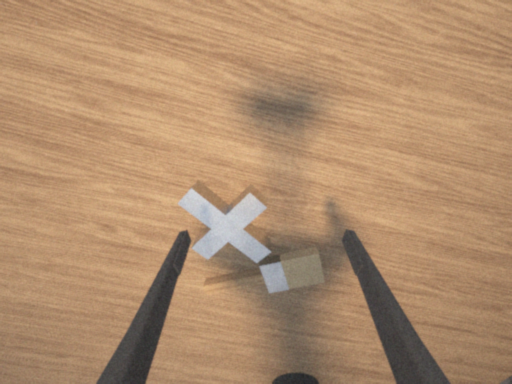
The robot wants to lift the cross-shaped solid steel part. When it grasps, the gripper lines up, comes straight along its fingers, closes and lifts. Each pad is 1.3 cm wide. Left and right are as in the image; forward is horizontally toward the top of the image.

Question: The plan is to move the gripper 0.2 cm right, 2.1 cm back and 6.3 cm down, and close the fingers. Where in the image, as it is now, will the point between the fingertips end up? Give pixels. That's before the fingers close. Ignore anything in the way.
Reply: [266, 214]

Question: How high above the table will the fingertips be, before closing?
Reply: 1.1 cm

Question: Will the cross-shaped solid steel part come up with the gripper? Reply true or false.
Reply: false

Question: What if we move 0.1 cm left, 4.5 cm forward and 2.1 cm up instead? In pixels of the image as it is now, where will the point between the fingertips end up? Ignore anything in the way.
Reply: [265, 188]

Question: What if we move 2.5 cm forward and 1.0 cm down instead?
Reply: [266, 197]
